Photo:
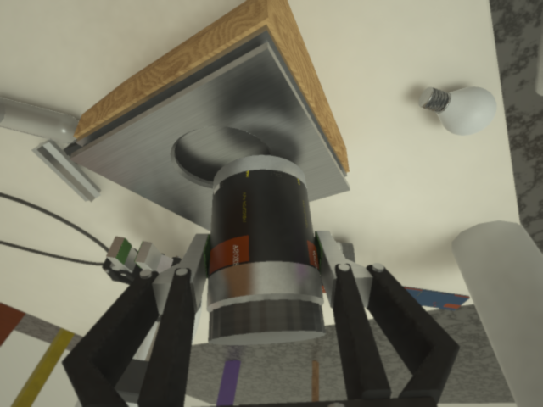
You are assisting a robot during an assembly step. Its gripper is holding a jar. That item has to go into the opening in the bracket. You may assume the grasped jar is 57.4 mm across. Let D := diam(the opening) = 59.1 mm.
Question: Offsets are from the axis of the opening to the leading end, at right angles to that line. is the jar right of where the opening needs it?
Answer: yes
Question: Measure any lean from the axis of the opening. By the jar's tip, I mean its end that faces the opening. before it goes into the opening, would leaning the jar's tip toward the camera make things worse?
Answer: no
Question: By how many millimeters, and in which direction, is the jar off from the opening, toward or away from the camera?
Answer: 6.1 mm away from the camera
